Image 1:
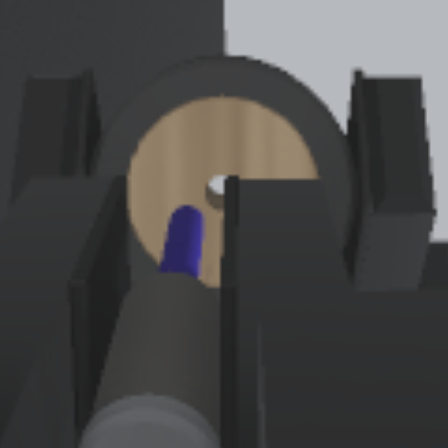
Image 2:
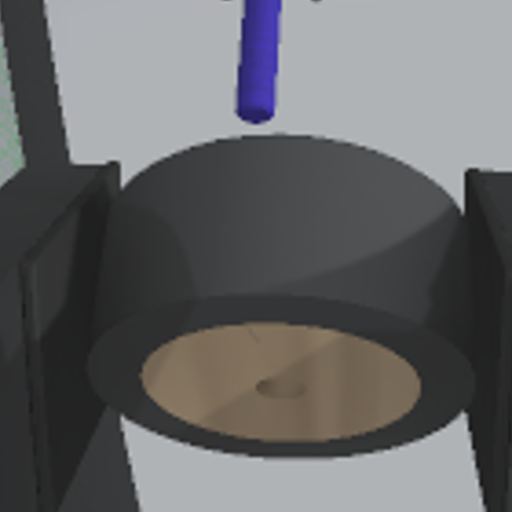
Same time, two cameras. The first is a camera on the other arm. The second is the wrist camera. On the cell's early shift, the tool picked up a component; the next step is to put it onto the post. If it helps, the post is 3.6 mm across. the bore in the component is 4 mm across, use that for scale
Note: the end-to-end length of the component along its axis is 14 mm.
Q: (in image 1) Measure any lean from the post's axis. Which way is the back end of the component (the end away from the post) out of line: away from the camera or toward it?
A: Away from the camera

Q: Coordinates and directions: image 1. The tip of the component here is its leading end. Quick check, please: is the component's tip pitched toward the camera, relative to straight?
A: Yes

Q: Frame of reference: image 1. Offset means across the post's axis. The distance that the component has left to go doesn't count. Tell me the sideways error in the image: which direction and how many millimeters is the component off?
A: Right, 3.5 mm
